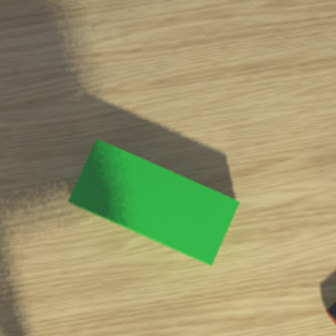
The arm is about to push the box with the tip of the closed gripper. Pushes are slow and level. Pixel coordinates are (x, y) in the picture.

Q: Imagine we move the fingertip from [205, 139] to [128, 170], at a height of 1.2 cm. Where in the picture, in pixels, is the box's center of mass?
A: [154, 203]

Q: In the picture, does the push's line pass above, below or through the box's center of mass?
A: Above it

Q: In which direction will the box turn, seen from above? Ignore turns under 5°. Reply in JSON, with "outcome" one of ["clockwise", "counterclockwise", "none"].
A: {"outcome": "counterclockwise"}
